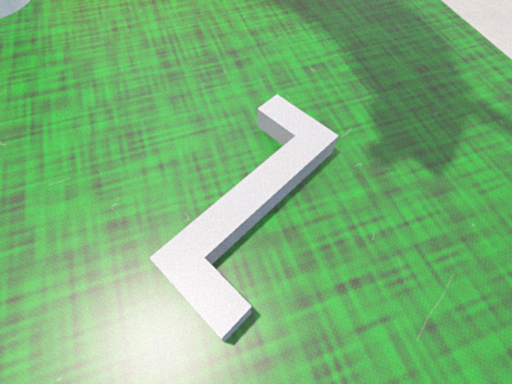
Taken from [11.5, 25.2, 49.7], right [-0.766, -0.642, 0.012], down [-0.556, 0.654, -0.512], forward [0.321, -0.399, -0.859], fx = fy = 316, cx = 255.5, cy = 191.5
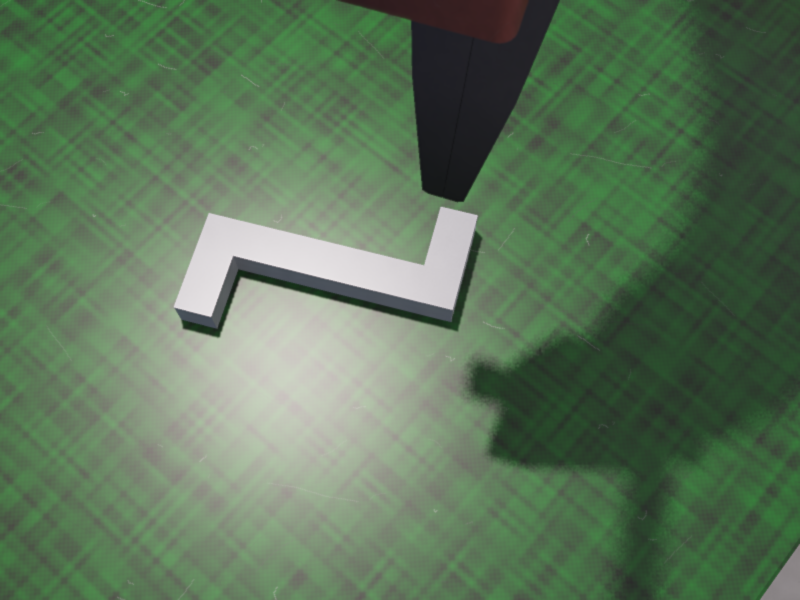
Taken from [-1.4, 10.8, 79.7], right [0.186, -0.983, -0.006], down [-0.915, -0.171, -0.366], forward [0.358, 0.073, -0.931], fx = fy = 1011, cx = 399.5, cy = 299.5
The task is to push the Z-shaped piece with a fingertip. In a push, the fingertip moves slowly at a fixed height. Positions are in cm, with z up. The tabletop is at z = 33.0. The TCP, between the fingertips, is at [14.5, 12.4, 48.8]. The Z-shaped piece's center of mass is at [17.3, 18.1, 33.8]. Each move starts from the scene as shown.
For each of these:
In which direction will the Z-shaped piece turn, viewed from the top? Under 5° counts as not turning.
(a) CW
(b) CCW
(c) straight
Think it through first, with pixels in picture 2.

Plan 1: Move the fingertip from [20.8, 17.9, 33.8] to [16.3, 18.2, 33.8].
Center of mass: [329, 267]
Path: [349, 204] to [323, 285]
The line of the push goes through the center of mass.
That leaves almost no lever to turn it.
Answer: c

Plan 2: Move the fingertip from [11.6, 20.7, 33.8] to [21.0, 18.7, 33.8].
Center of mass: [329, 267]
Path: [251, 366] to [332, 199]
Looking along the push, its line passes 1.4 cm left of the center of mass.
Pushing on the left turns it clockwise.
Answer: a

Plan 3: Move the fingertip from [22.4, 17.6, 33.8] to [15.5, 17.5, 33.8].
Center of mass: [329, 267]
Path: [361, 179] to [334, 302]
Looking along the push, its line passes 0.6 cm left of the center of mass.
Pushing on the left turns it clockwise.
Answer: a
